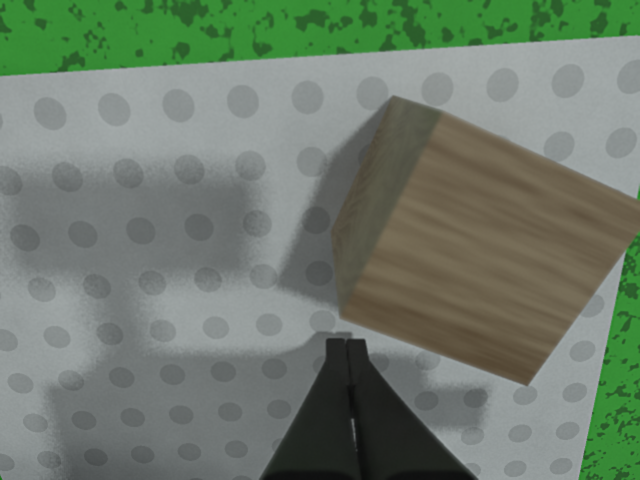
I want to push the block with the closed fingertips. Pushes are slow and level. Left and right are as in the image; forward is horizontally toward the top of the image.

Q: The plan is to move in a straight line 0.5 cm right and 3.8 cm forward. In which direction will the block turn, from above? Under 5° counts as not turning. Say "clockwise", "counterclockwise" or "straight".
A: clockwise
